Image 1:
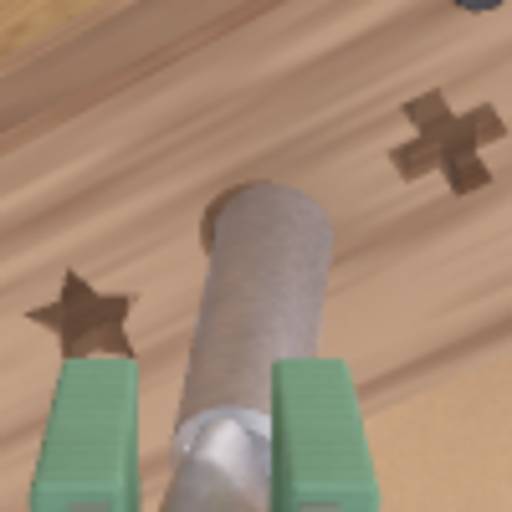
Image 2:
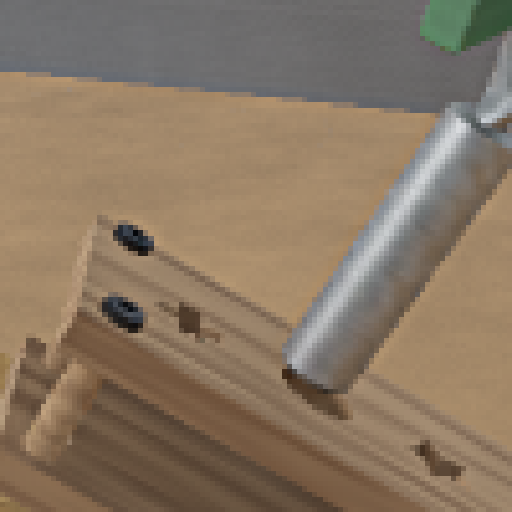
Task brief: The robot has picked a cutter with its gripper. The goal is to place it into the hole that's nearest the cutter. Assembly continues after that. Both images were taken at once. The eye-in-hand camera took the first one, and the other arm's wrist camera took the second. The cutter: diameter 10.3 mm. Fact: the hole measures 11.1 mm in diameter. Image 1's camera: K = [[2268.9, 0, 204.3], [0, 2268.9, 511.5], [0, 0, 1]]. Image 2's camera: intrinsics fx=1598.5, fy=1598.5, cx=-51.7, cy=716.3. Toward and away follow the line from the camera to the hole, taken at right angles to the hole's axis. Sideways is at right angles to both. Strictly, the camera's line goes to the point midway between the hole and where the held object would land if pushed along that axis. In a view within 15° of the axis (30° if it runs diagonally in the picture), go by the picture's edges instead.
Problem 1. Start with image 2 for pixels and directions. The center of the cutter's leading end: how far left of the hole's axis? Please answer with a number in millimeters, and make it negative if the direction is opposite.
2.0

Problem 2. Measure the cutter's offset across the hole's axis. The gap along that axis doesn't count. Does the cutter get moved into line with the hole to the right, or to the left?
right
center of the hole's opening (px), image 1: (260, 235)
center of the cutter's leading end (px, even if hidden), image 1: (275, 229)
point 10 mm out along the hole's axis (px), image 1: (249, 294)
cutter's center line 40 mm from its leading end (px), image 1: (229, 498)
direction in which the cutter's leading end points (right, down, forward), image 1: [0.11, -0.60, 0.79]
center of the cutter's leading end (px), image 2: (311, 375)
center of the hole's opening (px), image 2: (317, 393)
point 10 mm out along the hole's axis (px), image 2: (362, 329)
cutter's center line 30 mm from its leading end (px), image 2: (456, 169)
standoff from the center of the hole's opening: 1.9 mm
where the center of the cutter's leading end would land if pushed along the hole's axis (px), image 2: (302, 387)
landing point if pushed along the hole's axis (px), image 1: (276, 218)
